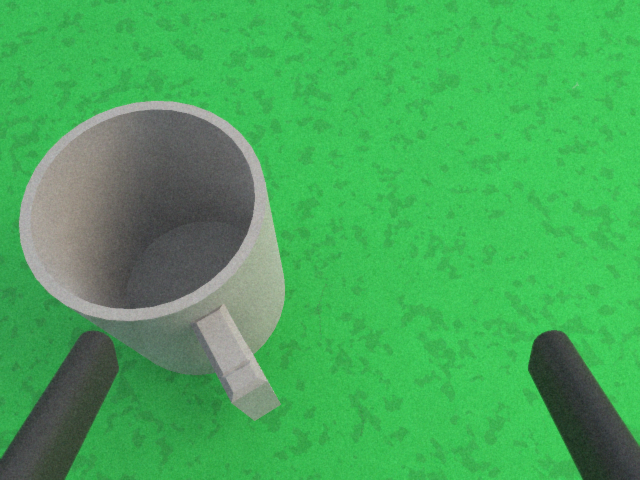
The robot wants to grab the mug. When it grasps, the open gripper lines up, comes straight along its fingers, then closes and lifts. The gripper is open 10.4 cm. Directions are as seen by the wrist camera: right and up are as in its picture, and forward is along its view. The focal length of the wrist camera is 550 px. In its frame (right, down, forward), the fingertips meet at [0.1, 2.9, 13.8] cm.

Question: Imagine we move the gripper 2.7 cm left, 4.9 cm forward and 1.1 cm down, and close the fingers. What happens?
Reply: It's held firmly, and lifts cleanly.

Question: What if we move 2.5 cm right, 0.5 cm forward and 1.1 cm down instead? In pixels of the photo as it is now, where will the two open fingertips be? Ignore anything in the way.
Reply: [220, 393] and [620, 393]

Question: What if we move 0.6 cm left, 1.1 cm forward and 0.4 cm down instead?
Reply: [110, 361] and [492, 361]

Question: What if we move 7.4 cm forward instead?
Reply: [187, 315] and [456, 314]

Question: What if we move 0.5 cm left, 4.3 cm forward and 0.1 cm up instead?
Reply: [150, 326] and [466, 326]
